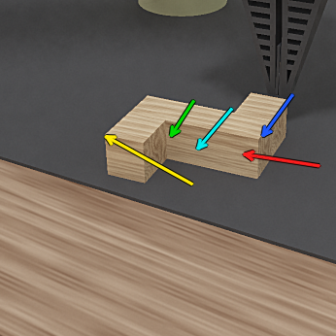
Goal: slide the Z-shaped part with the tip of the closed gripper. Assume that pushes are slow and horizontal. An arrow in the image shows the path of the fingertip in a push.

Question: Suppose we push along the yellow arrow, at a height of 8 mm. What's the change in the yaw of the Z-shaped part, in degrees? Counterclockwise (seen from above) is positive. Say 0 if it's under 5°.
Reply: -42
